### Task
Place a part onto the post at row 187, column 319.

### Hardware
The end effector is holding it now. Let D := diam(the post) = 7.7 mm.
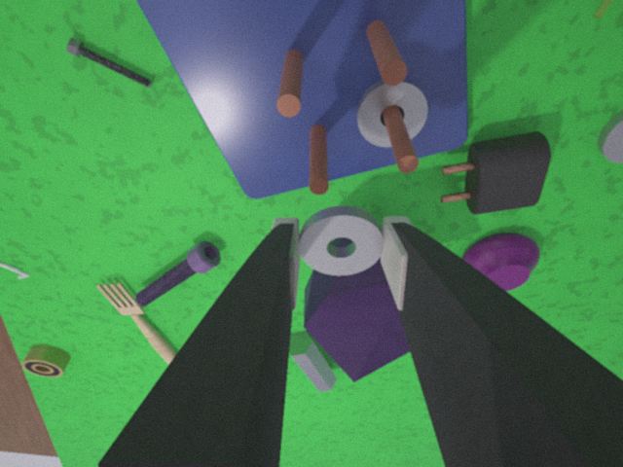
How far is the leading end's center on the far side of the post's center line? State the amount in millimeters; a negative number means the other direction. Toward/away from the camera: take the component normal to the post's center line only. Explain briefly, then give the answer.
Leading end at (340, 237), post at (319, 187)
Gap along the axis ≈ 17.5 mm
Pushed straight on, it lands at (338, 207)
Its miss has a component of 21.2 px farther from the camera
Scale that way ≈ 1.97 px/mm
Offset = 21.2 / 1.97 = 10.8 mm
Final answer: 10.8

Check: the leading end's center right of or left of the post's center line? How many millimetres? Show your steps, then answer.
Leading end at (340, 237), post at (319, 187)
Gap along the axis ≈ 17.5 mm
Pushed straight on, it lands at (338, 207)
Its miss has a component of 18.4 px right
Scale that way ≈ 2.51 px/mm
Offset = 18.4 / 2.51 = 7.3 mm
Final answer: 7.3 mm right

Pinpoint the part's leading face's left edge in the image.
(299, 239)

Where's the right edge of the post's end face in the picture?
(328, 186)

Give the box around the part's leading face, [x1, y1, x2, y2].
[299, 205, 381, 264]

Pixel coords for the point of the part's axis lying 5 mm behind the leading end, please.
(341, 246)

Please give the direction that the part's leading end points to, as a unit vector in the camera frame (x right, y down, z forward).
[0.02, -0.68, 0.73]

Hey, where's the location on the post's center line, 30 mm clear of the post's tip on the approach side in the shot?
(319, 241)

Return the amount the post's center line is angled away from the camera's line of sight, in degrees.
37

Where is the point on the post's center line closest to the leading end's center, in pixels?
(319, 216)
